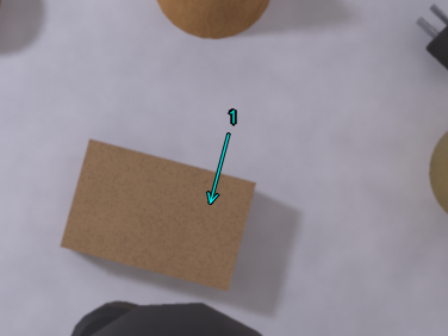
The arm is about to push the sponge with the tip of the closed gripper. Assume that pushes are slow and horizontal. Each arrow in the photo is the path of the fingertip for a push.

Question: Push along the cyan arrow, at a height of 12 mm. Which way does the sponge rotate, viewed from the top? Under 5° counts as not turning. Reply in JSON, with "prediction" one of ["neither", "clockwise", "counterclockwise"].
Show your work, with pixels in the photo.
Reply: The push goes from [228, 134] to [210, 202].
In the photo, it goes mostly down.
The center of mass is at [158, 216].
The push's line passes right of the center of mass.
Pushing down, right of the center of mass, turns it clockwise.
Answer: {"prediction": "clockwise"}
